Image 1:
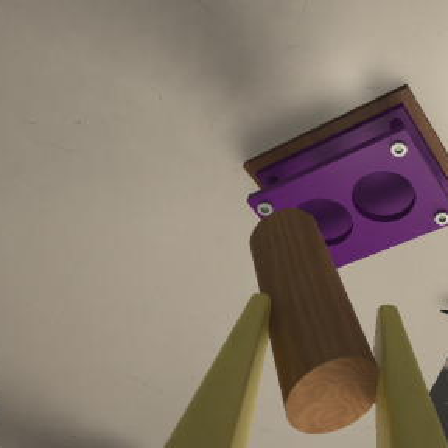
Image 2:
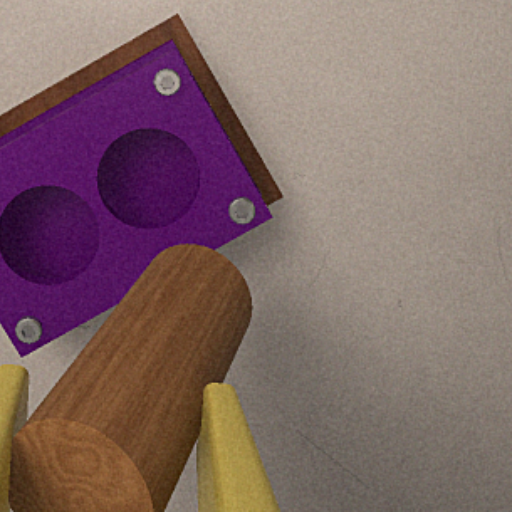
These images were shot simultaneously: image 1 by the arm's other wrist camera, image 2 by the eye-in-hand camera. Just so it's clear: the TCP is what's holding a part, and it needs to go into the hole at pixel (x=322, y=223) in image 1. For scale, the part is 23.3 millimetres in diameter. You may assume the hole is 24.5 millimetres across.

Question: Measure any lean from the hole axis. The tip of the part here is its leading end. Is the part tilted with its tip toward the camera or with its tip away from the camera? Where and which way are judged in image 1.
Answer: It's tilted 8° with its tip away from the camera.

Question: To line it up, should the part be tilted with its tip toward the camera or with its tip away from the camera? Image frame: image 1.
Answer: Tilt it 8° with its tip toward the camera.

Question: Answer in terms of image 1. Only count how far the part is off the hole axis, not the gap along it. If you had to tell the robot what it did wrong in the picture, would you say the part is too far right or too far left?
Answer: I'd say it's too far left.

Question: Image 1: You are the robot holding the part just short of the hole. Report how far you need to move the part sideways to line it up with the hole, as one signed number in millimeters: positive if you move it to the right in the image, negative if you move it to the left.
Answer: +12 mm

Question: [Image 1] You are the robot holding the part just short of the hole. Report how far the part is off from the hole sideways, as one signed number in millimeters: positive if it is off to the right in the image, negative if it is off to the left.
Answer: -12 mm

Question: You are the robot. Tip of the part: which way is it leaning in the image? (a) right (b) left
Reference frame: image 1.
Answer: b

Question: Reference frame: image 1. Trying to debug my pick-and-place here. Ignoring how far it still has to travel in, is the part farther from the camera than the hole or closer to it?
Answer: Closer

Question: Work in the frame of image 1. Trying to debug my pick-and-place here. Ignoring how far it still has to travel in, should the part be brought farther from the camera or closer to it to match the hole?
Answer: Farther
